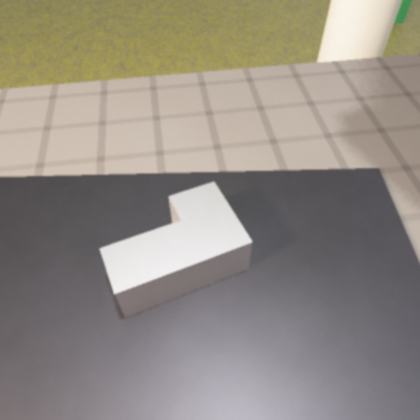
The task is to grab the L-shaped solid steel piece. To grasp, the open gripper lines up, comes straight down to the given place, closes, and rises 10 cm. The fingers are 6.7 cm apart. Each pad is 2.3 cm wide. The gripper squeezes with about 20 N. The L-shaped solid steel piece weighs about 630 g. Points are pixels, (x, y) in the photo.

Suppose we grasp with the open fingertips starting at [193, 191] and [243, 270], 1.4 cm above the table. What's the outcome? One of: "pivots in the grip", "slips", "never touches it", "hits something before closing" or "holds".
holds
